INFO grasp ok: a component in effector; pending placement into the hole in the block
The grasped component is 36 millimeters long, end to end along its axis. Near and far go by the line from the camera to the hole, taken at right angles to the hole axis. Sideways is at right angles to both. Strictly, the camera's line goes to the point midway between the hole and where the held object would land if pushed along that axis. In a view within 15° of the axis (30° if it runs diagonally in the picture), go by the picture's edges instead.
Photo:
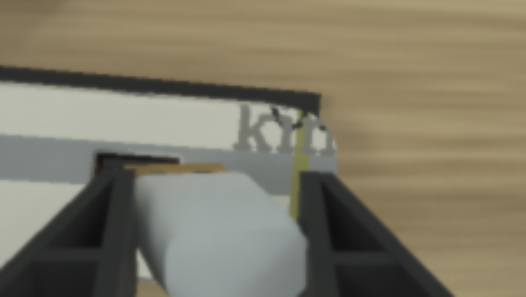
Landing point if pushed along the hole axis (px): (121, 157)
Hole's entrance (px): (137, 171)
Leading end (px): (172, 182)
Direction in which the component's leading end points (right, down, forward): [-0.21, -0.10, 0.97]
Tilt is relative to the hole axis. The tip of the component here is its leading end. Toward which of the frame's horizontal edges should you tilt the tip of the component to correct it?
Toward the bottom edge
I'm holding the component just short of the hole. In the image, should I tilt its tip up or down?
Down
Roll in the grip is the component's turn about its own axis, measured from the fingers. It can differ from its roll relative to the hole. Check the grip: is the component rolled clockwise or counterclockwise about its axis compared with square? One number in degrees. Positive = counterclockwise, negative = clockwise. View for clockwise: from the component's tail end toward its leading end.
0
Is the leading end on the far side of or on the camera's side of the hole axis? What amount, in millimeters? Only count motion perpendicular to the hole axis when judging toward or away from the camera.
Camera's side, 3 mm
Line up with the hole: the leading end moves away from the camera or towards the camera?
Away
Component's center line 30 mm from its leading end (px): (224, 249)
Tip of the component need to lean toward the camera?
Yes
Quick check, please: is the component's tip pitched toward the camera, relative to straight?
No
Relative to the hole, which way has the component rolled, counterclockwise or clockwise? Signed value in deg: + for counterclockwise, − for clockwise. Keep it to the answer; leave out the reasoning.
6
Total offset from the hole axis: 3 mm
